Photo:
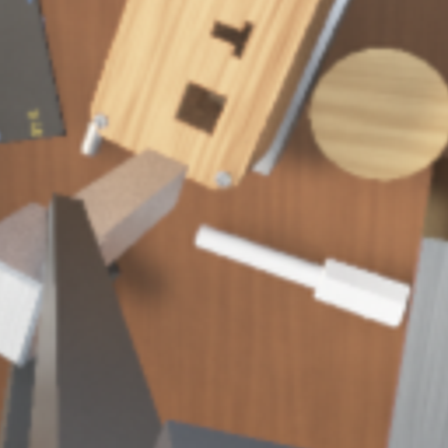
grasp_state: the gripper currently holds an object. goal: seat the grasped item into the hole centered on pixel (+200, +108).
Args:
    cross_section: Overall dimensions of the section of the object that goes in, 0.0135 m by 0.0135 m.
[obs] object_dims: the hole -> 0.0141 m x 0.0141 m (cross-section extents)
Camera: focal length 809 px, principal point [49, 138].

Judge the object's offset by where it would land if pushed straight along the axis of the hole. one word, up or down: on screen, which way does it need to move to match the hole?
up
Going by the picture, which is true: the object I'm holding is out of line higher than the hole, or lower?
lower
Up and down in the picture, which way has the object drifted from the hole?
Down
